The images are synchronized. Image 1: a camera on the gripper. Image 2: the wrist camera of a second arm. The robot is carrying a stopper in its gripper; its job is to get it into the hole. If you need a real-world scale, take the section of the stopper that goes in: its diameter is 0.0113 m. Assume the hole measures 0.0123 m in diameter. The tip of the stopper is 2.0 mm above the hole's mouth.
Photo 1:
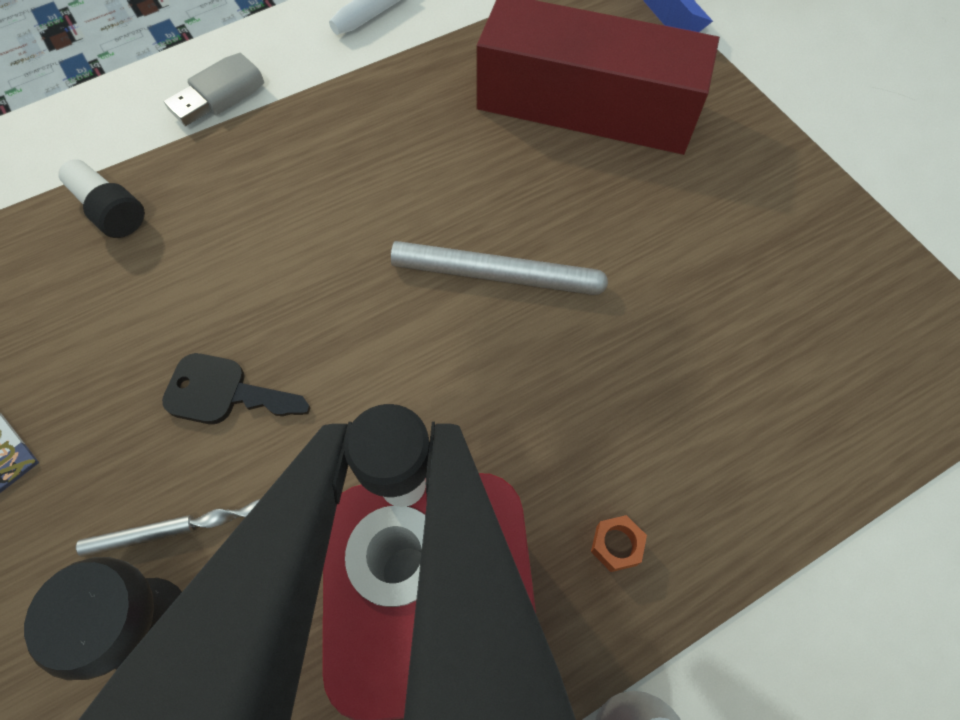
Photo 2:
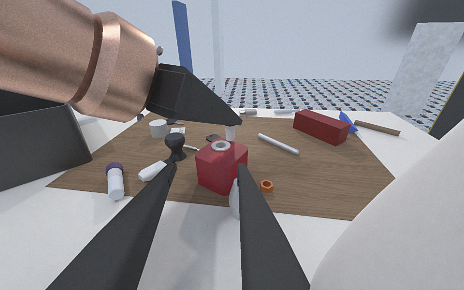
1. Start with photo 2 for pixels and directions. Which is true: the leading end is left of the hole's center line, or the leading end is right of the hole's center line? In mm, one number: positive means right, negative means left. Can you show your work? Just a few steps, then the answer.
Leading end at [230, 138], hole at [220, 145]
Gap along the axis ≈ 2.0 mm
Pushed straight in, it lands at [230, 140]
Its miss has a component of 9.5 px right
Scale that way ≈ 0.87 px/mm
Offset = 9.5 / 0.87 = 10.9 mm
=> 10.9
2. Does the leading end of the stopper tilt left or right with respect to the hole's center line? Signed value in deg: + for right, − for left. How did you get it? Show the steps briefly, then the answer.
Leading end at [230, 138]
10 mm back along its center line: [230, 131]
If it were straight, that would be at [230, 131]
The difference has a component of 0.0 px right
At about 0.87 px/mm, that's 0.0 / 0.87 = 0.0 mm
Its tail end leans asin(0.0 / 10) = 0° that way
=> 0
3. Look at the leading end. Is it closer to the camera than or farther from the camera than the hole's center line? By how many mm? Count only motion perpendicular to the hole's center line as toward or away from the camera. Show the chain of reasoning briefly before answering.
Leading end at [230, 138], hole at [220, 145]
Gap along the axis ≈ 2.0 mm
Pushed straight in, it lands at [230, 140]
Its miss has a component of 4.6 px farther from the camera
Scale that way ≈ 0.43 px/mm
Offset = 4.6 / 0.43 = 10.7 mm
=> 10.7 mm farther
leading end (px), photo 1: [403, 484]
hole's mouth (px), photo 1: [394, 554]
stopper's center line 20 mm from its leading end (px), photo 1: [392, 458]
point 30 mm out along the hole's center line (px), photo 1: [374, 526]
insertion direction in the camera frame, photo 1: [0.00, 0.43, 0.90]
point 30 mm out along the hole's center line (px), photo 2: [219, 120]
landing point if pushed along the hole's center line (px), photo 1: [403, 486]
